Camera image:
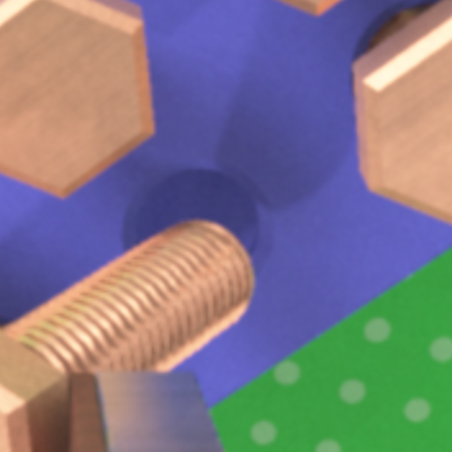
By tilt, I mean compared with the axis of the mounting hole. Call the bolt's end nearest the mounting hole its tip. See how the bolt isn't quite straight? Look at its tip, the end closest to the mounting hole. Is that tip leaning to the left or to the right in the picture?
Right
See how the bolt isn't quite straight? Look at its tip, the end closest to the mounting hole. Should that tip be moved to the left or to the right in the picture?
Left
